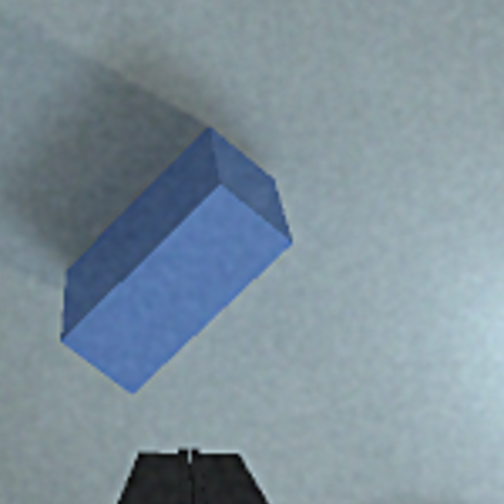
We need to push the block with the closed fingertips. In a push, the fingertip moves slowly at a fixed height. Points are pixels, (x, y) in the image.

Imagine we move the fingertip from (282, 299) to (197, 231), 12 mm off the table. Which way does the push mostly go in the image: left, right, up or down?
left

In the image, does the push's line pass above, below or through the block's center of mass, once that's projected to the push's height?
Above it

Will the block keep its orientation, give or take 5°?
No.
